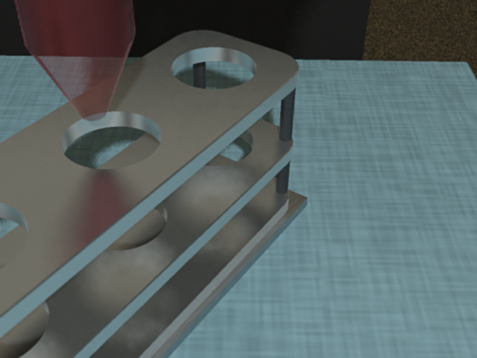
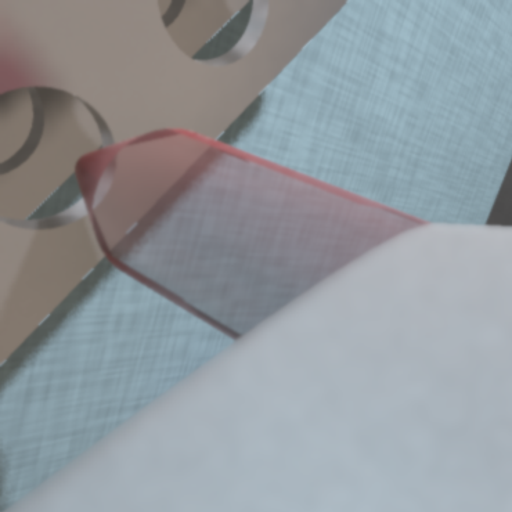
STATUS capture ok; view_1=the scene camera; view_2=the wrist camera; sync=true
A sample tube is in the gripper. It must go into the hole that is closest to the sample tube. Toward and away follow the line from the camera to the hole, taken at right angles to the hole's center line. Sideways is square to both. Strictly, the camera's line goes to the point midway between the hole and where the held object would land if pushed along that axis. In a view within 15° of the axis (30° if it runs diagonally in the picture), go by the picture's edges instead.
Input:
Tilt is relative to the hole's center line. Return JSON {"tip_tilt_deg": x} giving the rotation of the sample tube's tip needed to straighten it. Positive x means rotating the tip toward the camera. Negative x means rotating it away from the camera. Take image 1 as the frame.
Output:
{"tip_tilt_deg": 3}

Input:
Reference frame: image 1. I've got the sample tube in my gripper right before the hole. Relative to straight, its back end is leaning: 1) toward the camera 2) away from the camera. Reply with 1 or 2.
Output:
1

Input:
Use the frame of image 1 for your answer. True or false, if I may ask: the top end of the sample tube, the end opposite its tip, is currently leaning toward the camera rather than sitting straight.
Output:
True

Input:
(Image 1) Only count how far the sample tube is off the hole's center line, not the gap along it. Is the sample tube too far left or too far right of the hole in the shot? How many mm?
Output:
Left, 4 mm

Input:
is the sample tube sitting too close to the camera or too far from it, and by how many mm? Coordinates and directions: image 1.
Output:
too close to the camera, 1 mm
